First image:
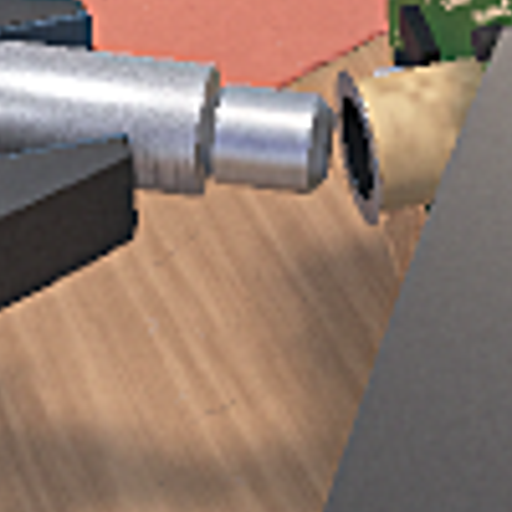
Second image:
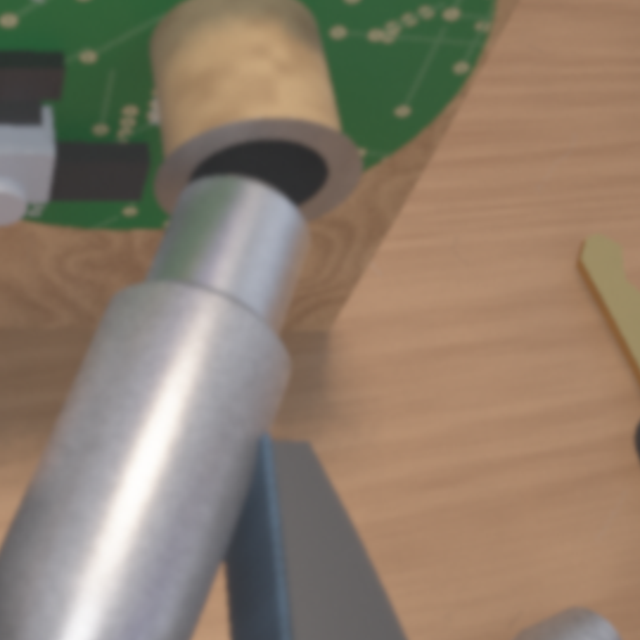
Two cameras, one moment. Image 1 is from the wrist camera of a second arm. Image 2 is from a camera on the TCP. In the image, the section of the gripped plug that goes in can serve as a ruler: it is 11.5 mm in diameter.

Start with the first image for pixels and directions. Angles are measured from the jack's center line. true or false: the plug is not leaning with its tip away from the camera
true

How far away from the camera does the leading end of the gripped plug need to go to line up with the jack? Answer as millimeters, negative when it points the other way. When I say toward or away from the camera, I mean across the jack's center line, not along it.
-1

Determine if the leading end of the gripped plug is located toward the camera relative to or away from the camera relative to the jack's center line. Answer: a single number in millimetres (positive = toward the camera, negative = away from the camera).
-1
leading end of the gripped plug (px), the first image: (329, 146)
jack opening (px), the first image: (357, 148)
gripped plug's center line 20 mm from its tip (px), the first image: (155, 125)
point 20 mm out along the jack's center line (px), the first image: (184, 182)
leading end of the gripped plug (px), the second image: (249, 208)
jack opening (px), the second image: (258, 179)
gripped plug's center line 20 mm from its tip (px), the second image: (172, 407)
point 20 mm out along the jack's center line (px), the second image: (291, 395)
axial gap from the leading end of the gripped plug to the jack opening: 3 mm
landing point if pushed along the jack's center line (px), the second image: (245, 179)
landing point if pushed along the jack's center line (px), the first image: (354, 141)
